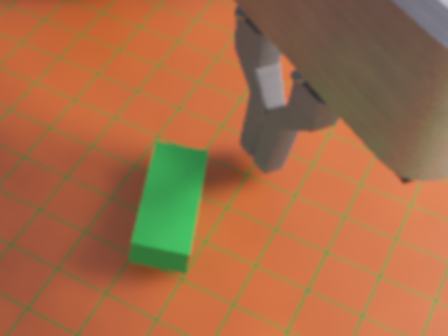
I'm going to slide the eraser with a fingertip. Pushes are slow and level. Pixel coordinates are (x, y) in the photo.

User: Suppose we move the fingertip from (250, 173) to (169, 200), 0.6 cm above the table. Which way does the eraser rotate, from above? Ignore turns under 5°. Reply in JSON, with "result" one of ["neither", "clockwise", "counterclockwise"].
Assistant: {"result": "counterclockwise"}
